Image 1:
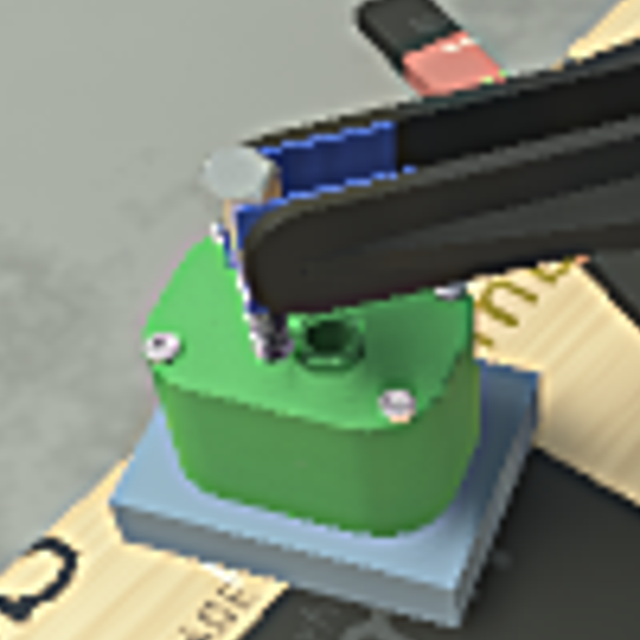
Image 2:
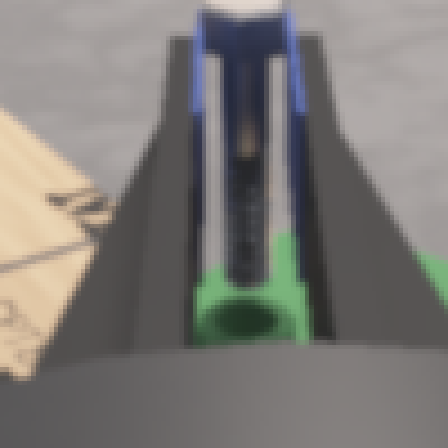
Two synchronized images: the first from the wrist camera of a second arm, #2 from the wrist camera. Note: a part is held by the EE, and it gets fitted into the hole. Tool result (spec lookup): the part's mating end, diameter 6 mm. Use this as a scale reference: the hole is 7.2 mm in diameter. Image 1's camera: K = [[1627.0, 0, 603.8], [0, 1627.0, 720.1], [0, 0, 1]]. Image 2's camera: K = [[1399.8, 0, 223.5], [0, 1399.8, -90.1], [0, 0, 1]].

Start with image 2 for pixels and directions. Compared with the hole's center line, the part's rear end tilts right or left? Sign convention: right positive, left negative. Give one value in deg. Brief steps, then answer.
Tip at (247, 279)
30 mm back along its center line: (245, 37)
If it were straight, that would be at (245, 37)
The difference has a component of 0.0 px left
At about 8.99 px/mm, that's 0.0 / 8.99 = 0.0 mm
Its rear end leans asin(0.0 / 30) = 0° that way
Answer: 0
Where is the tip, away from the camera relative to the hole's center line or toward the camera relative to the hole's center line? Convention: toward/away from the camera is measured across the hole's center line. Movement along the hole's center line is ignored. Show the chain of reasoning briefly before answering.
Image 2: tip at (247, 279), hole at (246, 319)
Image 1: tip at (274, 349), hole at (328, 336)
Let g be the gap along the axis, d the offset away from image 2's camera, and s the offset to the right in image 2
s ≈ 0.2 mm
In image 2 it looks 4.6 mm out along the axis: 0.85 g + 0.52 d = 4.6
In image 1 it looks -8.4 mm across the axis (right is positive): -0.98 d - 0.19 s = -8.4
Solving: g = 0.2 mm, d = 8.5 mm
Answer: Away
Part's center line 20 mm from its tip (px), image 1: (253, 251)
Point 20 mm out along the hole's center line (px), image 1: (311, 237)
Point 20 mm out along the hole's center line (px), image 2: (244, 154)
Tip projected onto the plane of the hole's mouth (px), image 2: (247, 280)
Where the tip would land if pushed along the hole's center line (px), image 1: (274, 350)
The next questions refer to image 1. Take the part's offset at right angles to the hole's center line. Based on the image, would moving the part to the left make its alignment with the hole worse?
Yes
